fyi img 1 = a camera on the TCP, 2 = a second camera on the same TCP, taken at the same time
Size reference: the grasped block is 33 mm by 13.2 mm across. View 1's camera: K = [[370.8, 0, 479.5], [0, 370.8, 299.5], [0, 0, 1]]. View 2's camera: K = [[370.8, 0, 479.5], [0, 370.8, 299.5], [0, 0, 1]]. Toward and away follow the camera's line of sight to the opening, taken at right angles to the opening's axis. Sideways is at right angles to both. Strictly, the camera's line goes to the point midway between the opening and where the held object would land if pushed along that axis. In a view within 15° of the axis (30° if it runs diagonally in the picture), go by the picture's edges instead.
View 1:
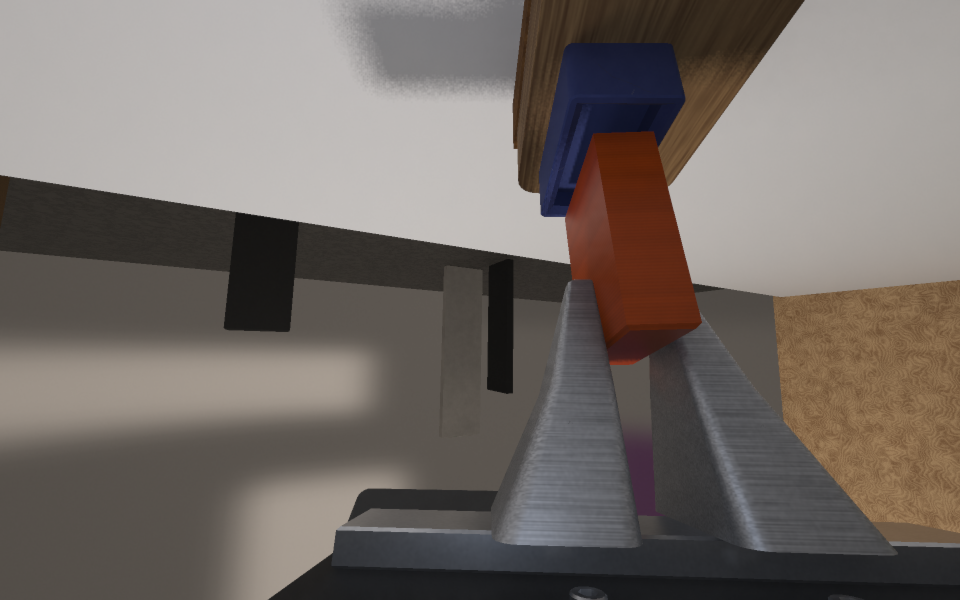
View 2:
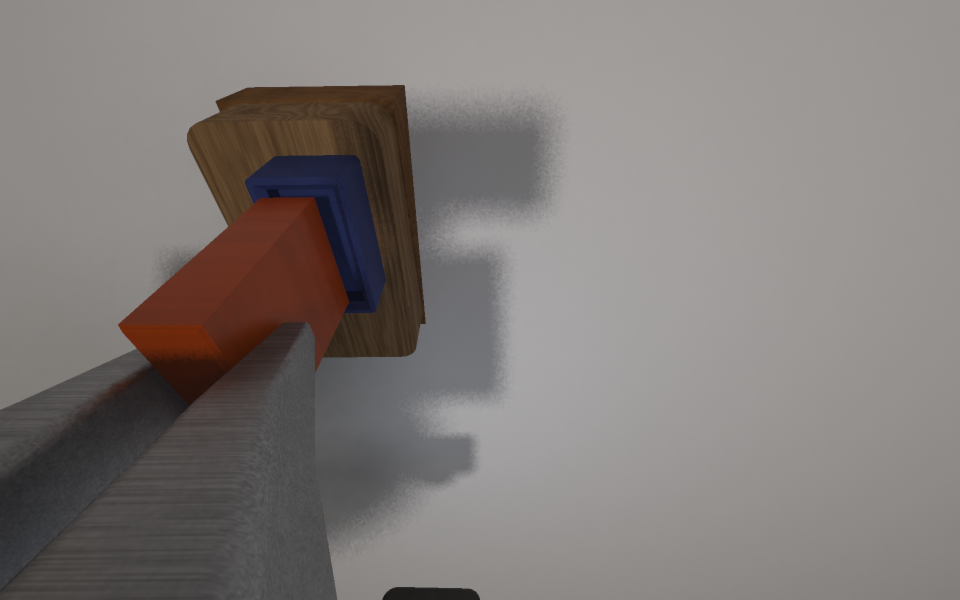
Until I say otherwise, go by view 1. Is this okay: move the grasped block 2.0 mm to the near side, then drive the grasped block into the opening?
No. Swing the grasped block's back end 2° left, pivoting on its leading end. Then make that move, and push it straight in.
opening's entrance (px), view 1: (598, 170)
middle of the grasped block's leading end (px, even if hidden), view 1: (601, 179)
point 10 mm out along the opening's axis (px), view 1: (602, 202)
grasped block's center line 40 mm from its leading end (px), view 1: (627, 325)
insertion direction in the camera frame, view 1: [0.02, -0.93, 0.36]
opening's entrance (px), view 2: (318, 255)
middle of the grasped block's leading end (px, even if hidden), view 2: (310, 253)
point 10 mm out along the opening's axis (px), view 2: (305, 276)
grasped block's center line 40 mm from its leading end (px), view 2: (228, 369)
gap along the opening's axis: 1.6 mm
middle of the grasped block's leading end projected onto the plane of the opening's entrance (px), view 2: (312, 250)
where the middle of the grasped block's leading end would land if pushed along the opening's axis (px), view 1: (601, 174)
